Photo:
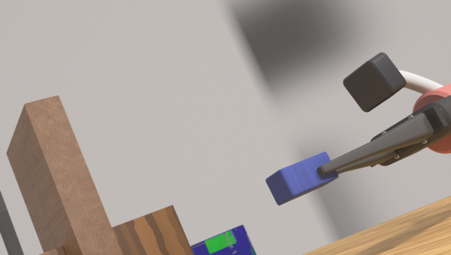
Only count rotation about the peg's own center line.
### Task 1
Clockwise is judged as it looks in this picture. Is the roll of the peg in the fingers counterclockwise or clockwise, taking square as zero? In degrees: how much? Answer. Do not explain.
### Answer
0°
